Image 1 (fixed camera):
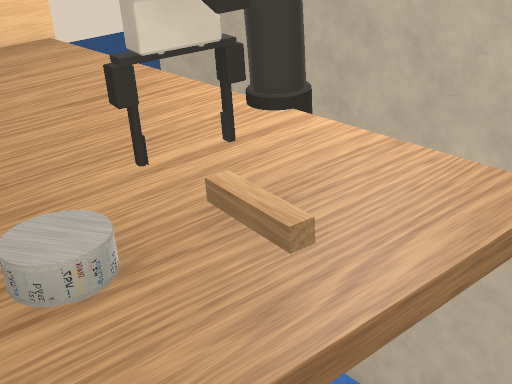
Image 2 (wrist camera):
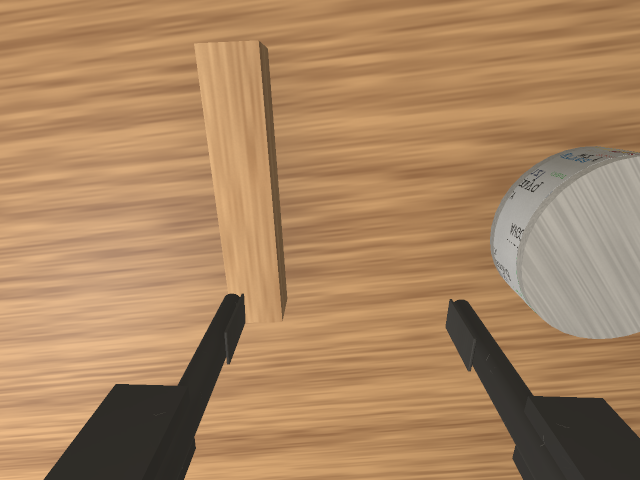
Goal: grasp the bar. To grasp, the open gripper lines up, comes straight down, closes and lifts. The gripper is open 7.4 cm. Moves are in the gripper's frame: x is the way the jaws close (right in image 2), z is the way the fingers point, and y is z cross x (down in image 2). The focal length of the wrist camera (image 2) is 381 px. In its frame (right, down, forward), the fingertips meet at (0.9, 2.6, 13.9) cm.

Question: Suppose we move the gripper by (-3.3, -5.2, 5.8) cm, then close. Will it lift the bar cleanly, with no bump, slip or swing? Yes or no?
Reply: Yes
